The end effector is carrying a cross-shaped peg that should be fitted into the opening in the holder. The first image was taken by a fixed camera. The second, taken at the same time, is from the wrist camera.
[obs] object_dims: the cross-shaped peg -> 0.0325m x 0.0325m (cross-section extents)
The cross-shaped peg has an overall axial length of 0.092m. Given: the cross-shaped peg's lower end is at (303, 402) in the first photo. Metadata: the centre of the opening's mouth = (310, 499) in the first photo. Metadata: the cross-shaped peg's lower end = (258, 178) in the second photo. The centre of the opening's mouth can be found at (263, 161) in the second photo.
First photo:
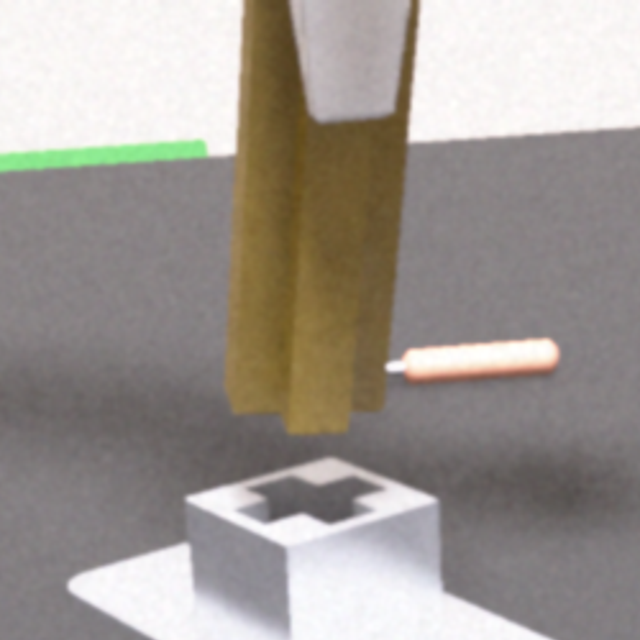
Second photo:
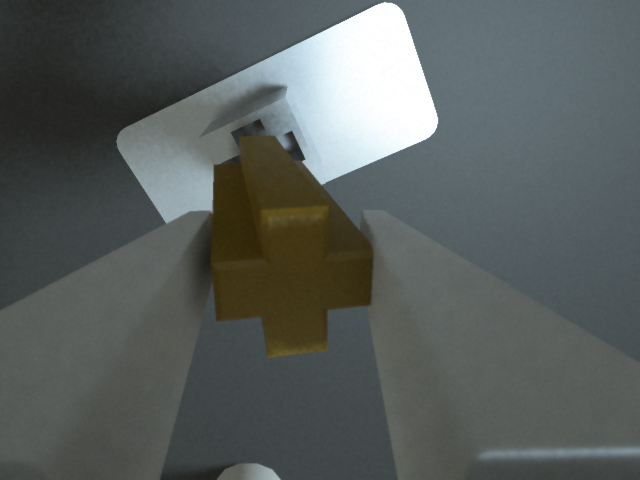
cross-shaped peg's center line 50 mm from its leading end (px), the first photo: (319, 176)
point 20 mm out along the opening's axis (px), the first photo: (305, 411)
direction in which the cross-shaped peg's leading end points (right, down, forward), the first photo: [-0.06, 0.82, 0.57]
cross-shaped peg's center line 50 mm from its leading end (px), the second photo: (273, 220)
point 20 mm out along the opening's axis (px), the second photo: (259, 176)
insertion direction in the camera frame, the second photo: [-0.03, -0.43, 0.90]
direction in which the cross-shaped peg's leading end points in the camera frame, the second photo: [-0.20, -0.34, 0.92]
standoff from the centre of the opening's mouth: 21.9 mm
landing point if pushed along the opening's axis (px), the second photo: (263, 161)
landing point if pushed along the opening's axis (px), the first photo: (309, 499)
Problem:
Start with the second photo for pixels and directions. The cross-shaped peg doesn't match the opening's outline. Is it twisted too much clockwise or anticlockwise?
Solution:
clockwise
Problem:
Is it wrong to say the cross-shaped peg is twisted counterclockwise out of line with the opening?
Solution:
Yes
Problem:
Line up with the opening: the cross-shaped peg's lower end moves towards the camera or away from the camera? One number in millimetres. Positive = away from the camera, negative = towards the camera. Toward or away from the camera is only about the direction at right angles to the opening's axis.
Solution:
-0.3
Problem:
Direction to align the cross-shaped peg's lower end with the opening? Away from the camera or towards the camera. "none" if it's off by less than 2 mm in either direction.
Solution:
none
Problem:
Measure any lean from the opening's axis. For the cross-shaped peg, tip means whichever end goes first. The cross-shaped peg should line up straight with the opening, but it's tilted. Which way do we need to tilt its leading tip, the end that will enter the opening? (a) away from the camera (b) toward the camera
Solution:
b
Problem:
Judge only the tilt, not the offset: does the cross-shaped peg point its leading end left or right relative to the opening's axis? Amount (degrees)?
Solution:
left, 8 degrees
